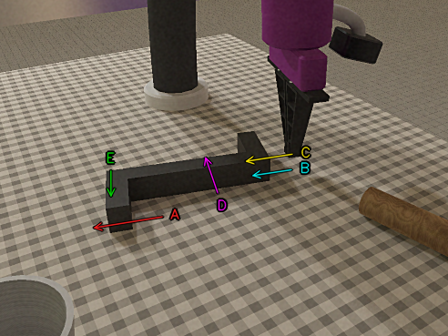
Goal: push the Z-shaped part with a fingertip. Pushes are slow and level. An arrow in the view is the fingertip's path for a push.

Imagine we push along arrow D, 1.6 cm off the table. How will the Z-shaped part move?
It slides, and turns counterclockwise by about 25° (seen from above).
